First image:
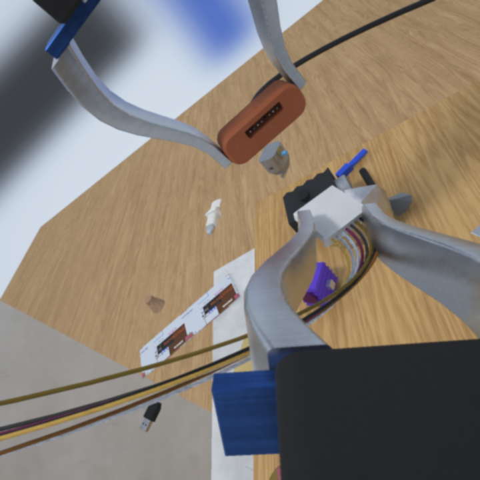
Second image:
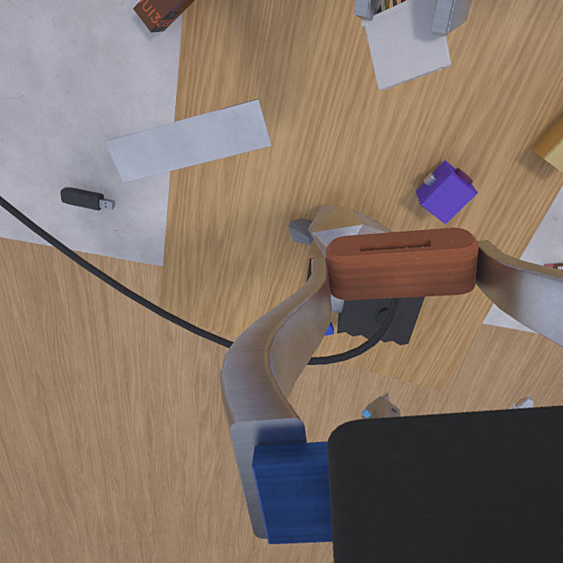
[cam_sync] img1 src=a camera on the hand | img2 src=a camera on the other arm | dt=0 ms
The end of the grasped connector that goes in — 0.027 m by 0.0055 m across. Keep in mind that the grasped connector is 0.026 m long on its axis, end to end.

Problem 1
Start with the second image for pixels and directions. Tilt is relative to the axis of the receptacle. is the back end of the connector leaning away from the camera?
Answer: yes
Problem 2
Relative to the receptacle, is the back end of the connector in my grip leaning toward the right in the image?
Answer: No
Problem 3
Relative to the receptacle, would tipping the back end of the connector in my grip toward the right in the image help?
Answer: Yes
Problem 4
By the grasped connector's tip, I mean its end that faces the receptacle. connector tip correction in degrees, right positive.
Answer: -11
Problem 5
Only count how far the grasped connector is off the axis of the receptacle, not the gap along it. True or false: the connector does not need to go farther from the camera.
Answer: True
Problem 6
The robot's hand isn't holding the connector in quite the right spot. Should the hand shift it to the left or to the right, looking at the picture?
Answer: It should shift it to the left.
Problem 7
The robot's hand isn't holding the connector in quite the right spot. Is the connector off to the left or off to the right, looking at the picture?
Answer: It's off to the right.
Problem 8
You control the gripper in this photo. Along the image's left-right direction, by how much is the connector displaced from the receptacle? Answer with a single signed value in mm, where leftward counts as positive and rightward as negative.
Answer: -7.8 mm
